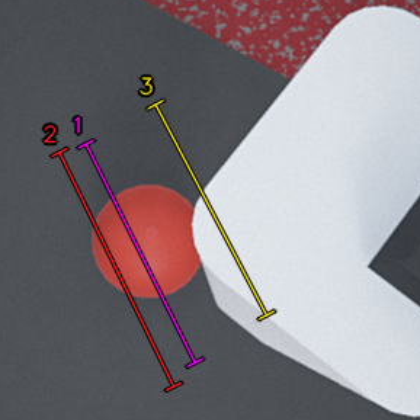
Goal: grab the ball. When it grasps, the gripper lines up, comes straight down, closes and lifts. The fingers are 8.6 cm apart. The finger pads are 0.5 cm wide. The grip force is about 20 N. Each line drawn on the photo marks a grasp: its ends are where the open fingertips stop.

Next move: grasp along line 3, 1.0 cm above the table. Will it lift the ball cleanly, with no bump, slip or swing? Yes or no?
No
